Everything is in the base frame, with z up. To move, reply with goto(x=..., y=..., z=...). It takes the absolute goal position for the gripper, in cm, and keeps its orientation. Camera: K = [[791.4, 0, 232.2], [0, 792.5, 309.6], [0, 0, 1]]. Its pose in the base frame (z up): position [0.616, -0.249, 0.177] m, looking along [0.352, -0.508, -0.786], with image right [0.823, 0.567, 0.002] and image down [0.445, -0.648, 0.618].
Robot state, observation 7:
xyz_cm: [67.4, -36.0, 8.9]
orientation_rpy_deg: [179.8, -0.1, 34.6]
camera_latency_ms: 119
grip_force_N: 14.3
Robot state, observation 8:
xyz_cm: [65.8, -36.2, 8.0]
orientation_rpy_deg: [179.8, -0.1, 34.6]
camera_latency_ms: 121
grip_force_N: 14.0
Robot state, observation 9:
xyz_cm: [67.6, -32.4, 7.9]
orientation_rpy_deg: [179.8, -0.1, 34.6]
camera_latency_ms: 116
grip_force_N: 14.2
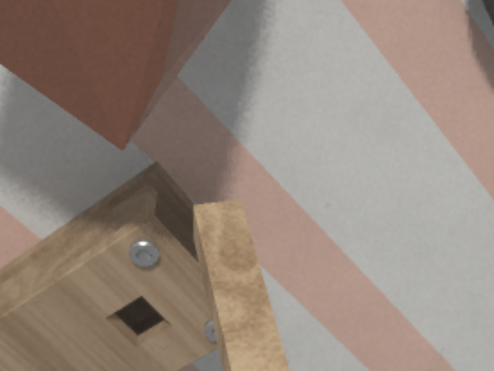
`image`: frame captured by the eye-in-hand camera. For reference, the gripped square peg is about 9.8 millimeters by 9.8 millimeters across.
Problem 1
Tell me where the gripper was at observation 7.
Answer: [67.4, -36.0, 8.9]
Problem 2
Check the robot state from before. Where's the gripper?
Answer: [67.6, -32.4, 7.9]
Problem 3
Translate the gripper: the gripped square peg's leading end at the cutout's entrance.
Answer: goto(x=67.8, y=-35.9, z=7.5)
